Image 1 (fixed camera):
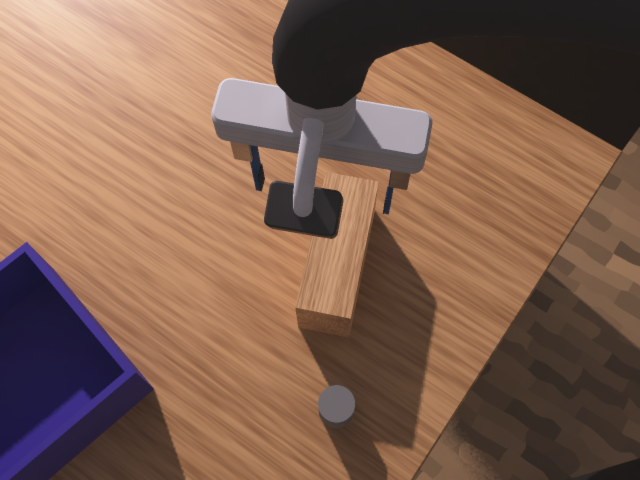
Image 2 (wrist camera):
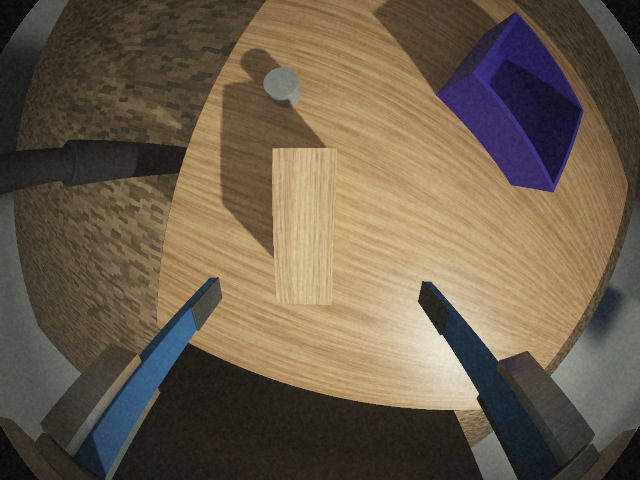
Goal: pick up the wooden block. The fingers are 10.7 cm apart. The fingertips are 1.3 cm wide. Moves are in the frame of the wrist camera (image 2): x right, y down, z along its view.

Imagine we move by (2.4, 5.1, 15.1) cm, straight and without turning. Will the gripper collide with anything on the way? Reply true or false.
true

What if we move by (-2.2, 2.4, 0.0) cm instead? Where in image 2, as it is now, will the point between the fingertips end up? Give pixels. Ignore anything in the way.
(279, 334)

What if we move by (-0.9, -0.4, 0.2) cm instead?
(302, 285)

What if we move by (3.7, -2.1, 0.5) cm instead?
(389, 250)

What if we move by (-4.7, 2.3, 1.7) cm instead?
(244, 321)
